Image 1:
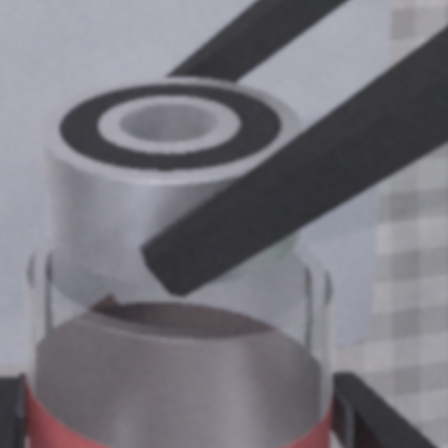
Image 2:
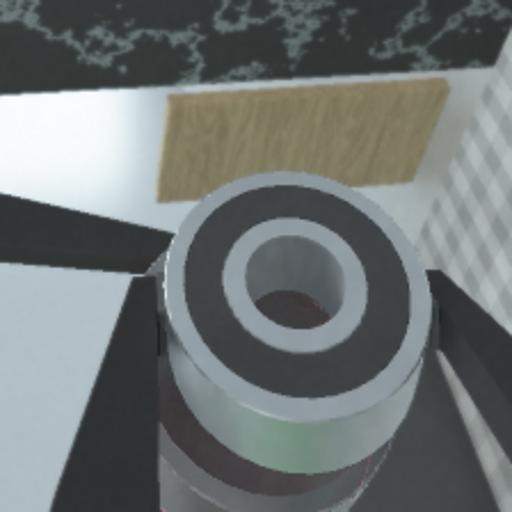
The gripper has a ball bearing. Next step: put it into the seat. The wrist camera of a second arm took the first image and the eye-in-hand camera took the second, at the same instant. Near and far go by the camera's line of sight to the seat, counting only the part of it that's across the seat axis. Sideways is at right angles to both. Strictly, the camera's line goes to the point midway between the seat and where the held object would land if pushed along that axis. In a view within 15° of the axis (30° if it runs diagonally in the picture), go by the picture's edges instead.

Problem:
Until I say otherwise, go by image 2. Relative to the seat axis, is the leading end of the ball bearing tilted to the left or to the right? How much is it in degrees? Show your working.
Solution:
Leading end at [290, 334]
10 mm back along its center line: [293, 302]
If it were straight, that would be at [302, 306]
The difference has a component of 10.6 px to the left
At about 6.48 px/mm, that's 10.6 / 6.48 = 1.6 mm
Its tail end leans asin(1.6 / 10) = 9° that way, so its leading end points to the right
=> right, 9°
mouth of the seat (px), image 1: [175, 265]
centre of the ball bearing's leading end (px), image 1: [172, 213]
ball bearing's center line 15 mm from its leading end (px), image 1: [168, 130]
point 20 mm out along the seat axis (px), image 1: [176, 146]
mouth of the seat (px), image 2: [261, 352]
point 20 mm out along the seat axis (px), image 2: [283, 297]
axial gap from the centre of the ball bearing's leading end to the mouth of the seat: 7.4 mm
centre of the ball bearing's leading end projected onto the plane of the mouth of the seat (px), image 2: [281, 353]
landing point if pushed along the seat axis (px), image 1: [172, 256]
